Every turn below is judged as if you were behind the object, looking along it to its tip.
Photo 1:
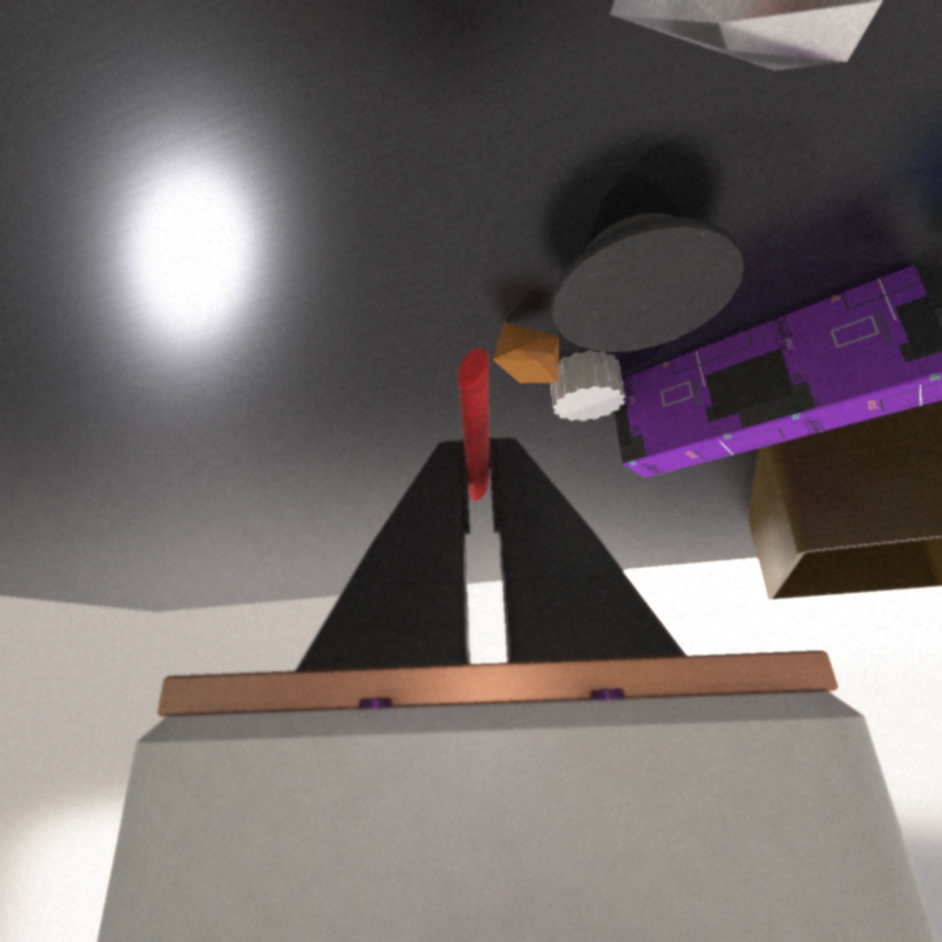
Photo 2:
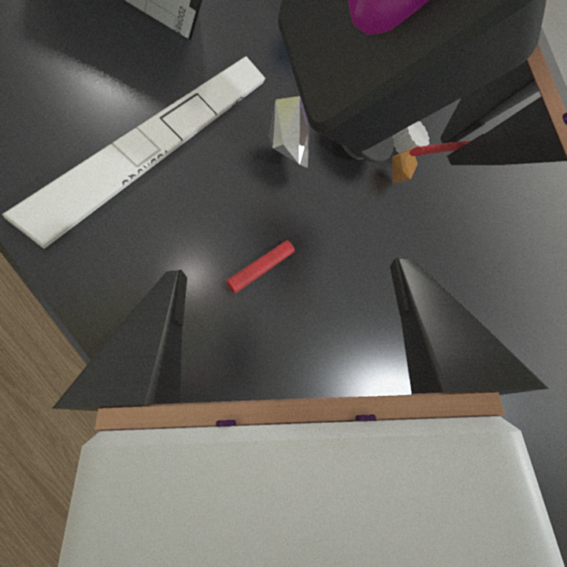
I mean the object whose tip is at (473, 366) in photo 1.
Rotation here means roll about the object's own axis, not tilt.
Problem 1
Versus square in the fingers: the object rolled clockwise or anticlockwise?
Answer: Anticlockwise
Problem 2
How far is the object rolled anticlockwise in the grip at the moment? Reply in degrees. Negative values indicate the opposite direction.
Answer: +21
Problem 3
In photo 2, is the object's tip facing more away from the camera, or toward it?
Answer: Toward
